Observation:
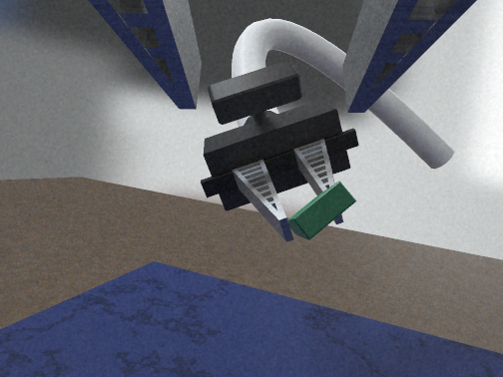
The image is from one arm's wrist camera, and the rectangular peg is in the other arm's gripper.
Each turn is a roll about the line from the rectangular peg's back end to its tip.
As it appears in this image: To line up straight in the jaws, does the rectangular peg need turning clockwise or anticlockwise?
Clockwise
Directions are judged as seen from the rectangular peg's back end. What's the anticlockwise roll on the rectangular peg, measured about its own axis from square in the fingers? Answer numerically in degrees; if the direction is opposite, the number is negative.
-19.4
